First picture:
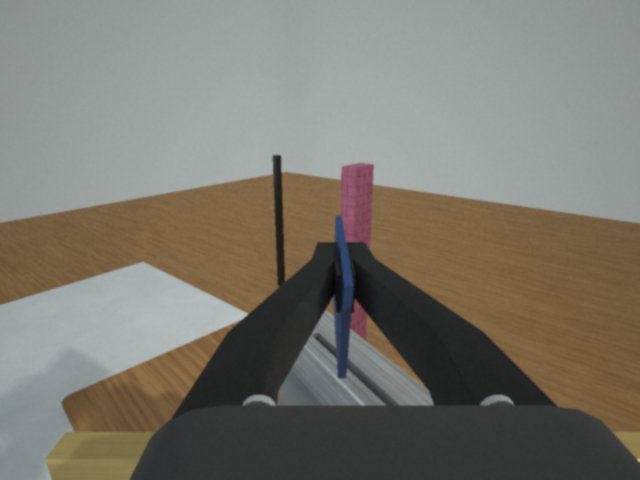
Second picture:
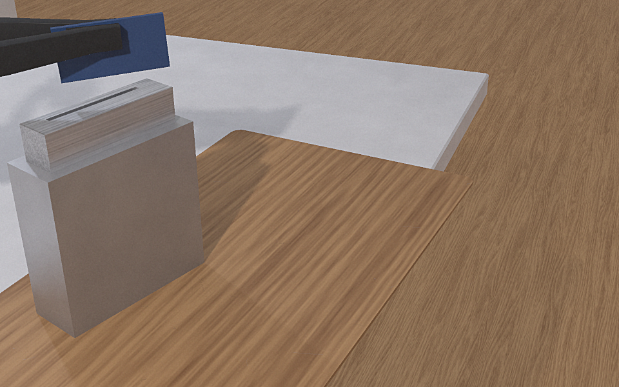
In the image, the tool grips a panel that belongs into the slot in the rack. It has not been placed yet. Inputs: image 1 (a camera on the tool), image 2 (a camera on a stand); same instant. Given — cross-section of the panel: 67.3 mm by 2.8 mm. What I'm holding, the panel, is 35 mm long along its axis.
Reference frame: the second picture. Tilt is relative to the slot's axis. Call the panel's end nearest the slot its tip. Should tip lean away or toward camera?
toward
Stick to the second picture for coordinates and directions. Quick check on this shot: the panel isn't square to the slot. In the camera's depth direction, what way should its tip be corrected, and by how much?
Toward the camera, 2°
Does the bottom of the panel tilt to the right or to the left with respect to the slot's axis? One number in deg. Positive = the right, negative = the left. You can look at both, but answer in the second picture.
2
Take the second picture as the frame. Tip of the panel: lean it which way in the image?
Left
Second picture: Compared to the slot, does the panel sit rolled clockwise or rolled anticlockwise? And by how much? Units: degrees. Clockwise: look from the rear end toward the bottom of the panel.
clockwise, 32°
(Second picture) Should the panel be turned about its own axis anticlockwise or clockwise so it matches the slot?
anticlockwise
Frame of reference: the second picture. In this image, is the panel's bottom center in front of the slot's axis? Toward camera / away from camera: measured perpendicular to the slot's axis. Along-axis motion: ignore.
no
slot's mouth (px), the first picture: (360, 375)
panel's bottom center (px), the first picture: (337, 321)
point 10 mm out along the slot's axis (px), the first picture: (361, 353)
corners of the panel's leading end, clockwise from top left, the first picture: (332, 283), (337, 283), (346, 378), (337, 378)
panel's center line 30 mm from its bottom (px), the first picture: (342, 254)
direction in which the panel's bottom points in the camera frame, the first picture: [-0.04, 0.93, 0.37]
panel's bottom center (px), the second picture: (116, 74)
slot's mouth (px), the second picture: (94, 103)
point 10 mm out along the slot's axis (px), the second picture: (92, 87)
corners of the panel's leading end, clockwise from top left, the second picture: (61, 81), (169, 65), (169, 66), (61, 83)
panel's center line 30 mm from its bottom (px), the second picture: (108, 28)
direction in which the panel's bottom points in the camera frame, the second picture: [0.04, 0.86, 0.52]
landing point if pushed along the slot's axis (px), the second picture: (118, 95)
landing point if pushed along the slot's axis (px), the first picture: (337, 350)
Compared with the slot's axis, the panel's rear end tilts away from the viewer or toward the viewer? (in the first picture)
toward
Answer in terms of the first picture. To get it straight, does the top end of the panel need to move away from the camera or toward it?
Away
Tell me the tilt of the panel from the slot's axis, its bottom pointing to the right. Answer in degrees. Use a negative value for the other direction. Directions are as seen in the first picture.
-2
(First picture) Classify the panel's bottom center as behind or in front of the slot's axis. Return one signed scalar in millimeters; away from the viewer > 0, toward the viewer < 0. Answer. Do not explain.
15
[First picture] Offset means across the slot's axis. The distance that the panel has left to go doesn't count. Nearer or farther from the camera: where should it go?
nearer
